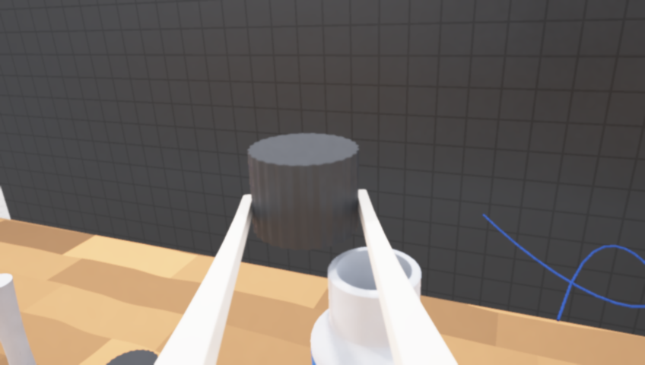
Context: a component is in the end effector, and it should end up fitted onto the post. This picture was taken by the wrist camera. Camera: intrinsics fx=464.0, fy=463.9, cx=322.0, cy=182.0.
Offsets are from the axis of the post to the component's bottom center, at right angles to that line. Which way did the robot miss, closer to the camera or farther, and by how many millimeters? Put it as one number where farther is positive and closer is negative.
+16.8 mm
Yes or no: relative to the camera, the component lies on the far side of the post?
Yes
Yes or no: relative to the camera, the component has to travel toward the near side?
Yes
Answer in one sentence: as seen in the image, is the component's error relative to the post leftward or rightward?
Its error is leftward.
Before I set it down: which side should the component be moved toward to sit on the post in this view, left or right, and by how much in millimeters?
Right, 23.3 millimeters
